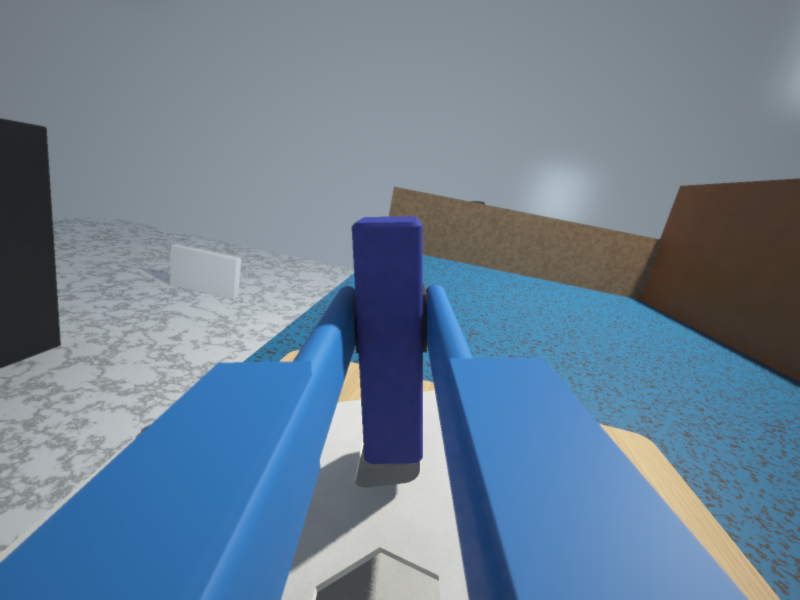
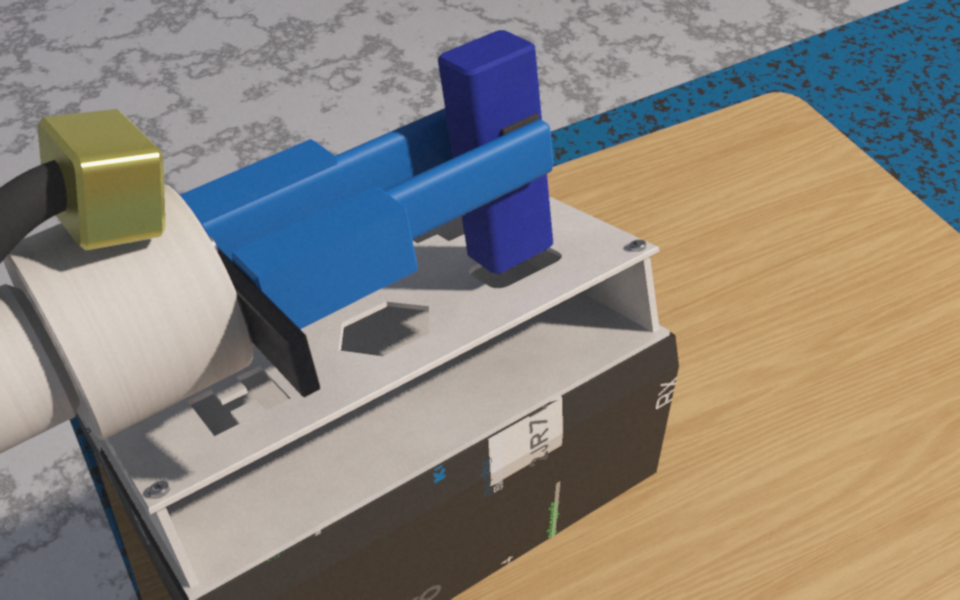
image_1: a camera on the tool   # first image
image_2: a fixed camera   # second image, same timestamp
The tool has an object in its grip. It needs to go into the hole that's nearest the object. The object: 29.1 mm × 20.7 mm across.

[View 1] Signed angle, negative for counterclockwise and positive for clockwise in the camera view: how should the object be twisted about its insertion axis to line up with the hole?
2°

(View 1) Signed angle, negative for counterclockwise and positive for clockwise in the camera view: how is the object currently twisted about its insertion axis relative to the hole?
-2°

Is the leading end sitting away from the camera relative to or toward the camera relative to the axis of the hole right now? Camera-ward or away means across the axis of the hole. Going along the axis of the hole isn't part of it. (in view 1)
toward

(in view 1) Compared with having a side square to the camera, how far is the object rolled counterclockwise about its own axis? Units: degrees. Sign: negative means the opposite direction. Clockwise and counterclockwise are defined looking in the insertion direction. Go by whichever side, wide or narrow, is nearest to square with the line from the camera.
-2

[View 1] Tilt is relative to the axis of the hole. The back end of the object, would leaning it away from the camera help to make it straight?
Yes

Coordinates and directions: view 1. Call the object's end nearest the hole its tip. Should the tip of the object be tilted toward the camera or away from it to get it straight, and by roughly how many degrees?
Toward the camera, 2°

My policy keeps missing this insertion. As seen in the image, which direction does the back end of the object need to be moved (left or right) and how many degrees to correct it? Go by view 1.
Left, 8 degrees

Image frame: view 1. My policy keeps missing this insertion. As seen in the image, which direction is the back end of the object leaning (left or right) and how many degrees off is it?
Right, 8 degrees
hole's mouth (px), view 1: (389, 453)
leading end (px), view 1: (394, 438)
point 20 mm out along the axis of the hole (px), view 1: (380, 409)
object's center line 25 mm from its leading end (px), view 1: (392, 379)
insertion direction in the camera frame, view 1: [0.16, 0.95, 0.25]
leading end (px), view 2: (510, 250)
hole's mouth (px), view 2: (515, 263)
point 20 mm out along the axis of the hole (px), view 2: (506, 217)
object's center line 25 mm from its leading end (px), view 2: (503, 194)
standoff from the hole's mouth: 8.4 mm
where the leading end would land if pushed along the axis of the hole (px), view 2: (514, 269)
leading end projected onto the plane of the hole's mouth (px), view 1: (397, 457)

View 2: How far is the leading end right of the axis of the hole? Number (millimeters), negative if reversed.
-0.7

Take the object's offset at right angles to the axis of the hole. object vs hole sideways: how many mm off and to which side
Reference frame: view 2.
0.7 mm, left
